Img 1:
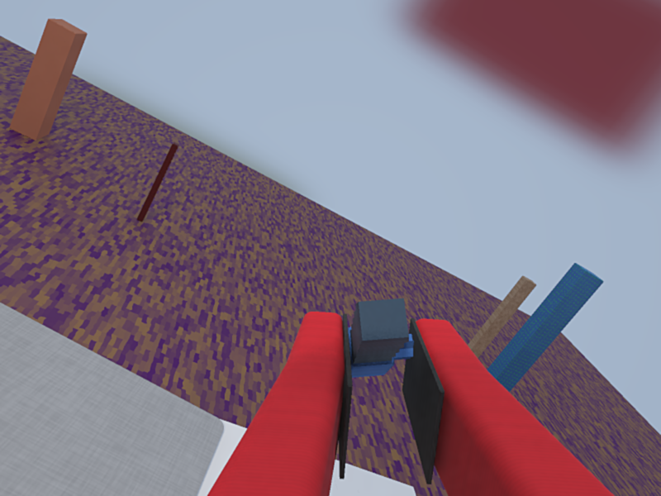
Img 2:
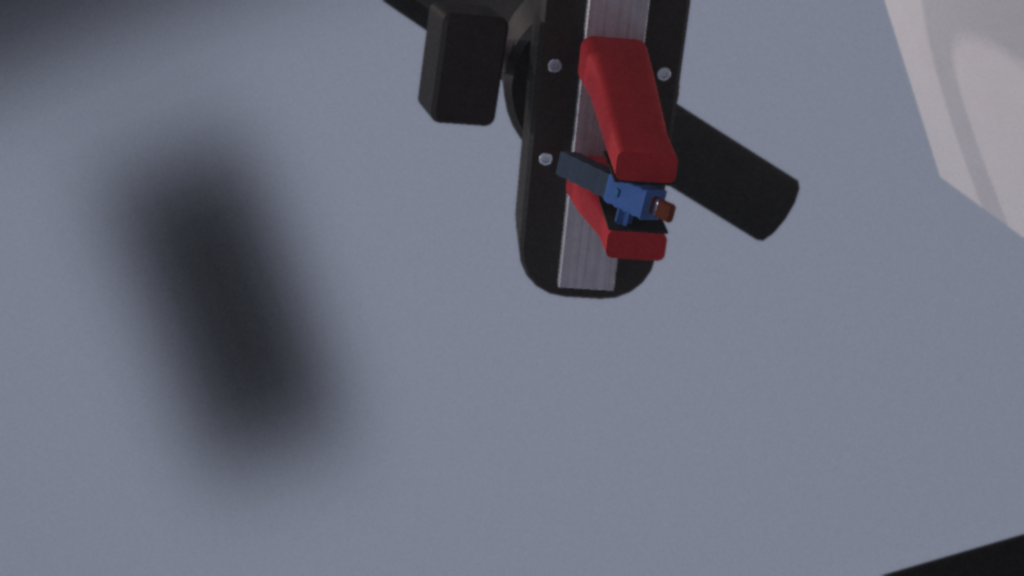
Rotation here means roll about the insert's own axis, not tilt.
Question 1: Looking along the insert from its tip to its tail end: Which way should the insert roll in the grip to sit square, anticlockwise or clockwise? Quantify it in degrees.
7.8 degrees anticlockwise

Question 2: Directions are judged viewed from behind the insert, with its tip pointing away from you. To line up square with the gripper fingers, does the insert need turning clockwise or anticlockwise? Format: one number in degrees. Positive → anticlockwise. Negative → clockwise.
-7.8
